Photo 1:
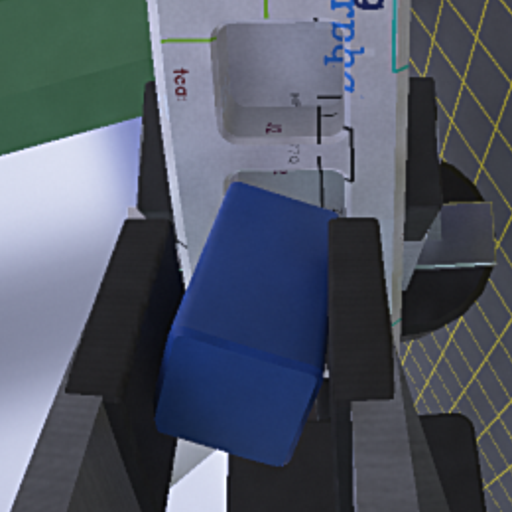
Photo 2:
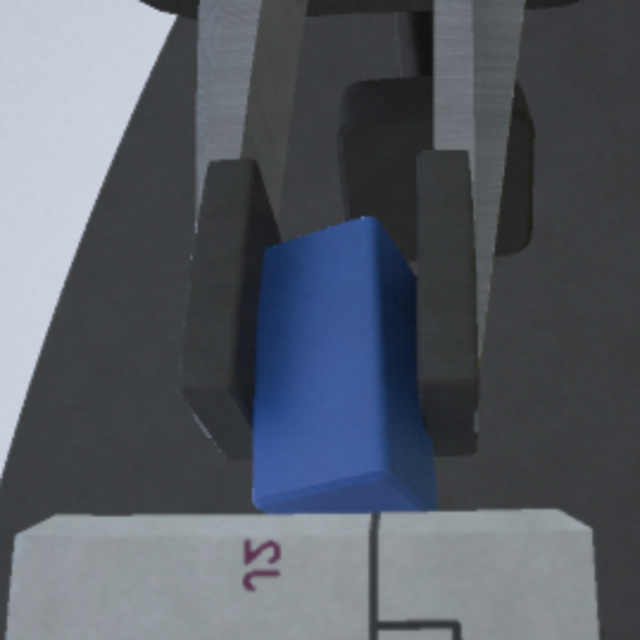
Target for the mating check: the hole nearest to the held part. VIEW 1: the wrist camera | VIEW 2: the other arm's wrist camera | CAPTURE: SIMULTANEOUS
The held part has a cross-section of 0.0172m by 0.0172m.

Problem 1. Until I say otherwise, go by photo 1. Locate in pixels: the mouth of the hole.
(289,222)
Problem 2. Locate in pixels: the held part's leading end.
(272,241)
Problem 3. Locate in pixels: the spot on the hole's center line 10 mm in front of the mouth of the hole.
(286,258)
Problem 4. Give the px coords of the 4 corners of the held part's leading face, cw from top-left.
(235,182), (337,214), (307,296), (211,266)
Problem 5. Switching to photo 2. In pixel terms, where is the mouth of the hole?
(359,610)
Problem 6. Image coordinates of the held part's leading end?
(348,516)
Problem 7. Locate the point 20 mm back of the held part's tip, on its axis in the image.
(343,369)
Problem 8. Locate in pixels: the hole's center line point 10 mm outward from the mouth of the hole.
(360,521)
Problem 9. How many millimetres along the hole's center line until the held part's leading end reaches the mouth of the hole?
11.8 mm
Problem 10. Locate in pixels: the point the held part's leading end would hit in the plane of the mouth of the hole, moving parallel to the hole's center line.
(348,617)
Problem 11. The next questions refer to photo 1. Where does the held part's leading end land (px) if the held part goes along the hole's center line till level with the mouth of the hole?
(276,199)
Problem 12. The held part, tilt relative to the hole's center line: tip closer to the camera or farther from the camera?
Farther
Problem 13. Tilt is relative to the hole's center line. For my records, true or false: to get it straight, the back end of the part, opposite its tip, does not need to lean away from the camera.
False
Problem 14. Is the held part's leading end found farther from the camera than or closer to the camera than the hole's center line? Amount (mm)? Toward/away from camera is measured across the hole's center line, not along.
4.4 mm closer
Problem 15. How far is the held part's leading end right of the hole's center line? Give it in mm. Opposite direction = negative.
-2.4
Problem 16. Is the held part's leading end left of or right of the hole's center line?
Left
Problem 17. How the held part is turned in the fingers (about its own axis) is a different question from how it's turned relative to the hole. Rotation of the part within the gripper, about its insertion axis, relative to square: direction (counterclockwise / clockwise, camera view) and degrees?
clockwise, 18.5°
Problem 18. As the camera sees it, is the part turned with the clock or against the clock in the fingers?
with
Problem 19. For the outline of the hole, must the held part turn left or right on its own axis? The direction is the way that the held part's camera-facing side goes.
Left
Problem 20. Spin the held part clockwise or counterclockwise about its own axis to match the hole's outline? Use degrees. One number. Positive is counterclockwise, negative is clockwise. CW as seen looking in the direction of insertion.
18.3
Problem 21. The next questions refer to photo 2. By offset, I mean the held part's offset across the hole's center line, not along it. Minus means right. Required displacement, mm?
-1.3 mm
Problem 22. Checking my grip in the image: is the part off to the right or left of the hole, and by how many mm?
Left, 1.3 mm
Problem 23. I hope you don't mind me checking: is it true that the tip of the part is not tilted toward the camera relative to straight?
No
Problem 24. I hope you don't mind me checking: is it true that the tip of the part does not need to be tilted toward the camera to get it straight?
Yes
